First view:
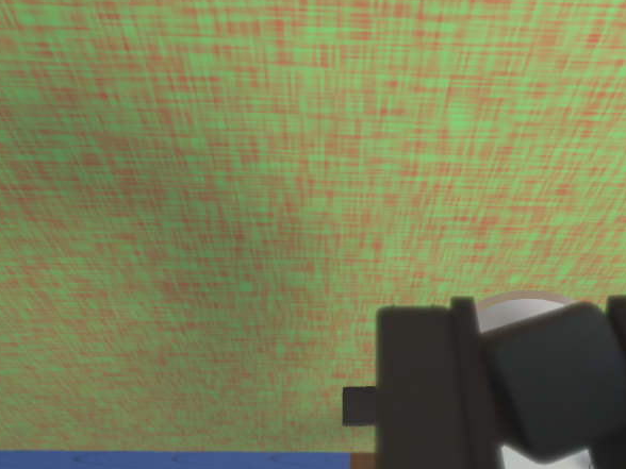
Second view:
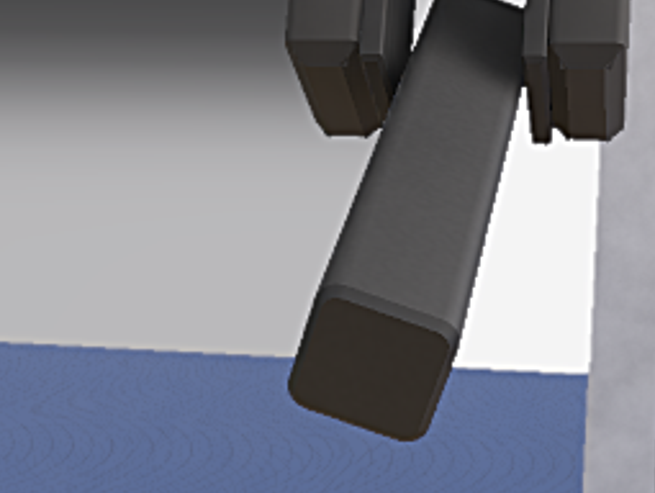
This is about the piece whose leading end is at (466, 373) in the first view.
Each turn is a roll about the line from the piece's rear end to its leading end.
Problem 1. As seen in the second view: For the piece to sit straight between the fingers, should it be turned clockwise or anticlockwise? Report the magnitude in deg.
19° anticlockwise

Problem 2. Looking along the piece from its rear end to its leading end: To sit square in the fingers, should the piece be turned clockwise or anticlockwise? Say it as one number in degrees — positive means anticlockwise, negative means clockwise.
-19
